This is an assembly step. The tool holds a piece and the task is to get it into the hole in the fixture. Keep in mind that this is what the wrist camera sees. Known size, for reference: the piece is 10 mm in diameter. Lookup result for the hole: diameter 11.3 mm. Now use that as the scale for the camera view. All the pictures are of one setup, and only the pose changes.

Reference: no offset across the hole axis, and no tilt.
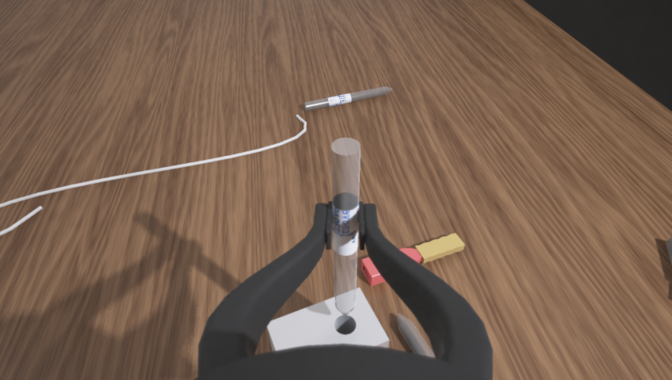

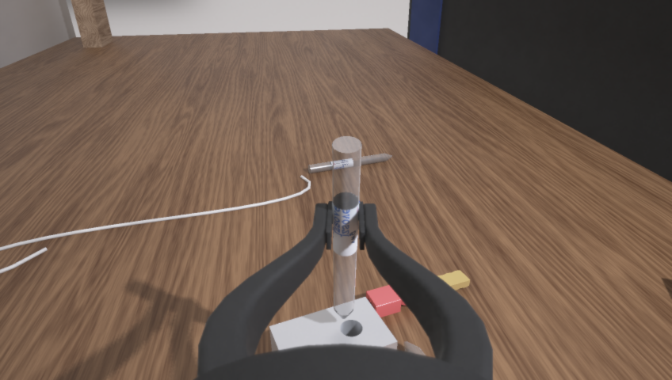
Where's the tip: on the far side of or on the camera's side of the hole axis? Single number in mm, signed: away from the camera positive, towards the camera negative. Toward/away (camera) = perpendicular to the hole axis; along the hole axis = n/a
+1.6

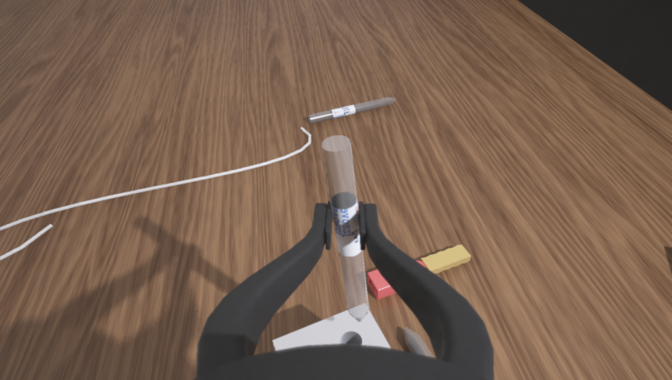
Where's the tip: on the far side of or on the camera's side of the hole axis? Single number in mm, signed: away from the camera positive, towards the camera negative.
+1.6

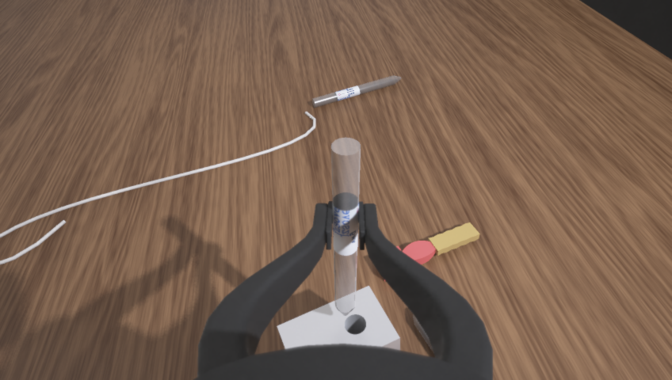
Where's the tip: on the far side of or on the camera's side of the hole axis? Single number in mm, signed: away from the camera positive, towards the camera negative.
+0.8

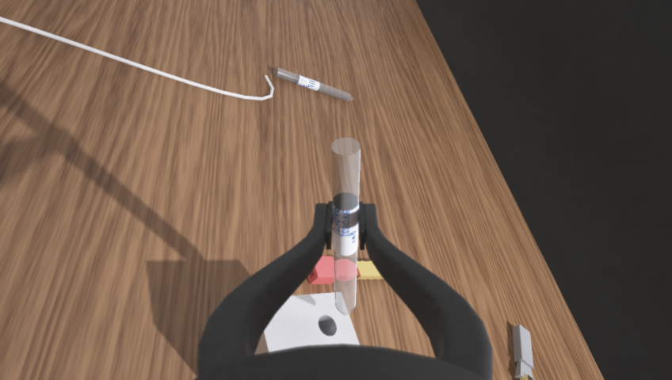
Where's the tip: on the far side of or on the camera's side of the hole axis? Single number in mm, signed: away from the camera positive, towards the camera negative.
+2.7
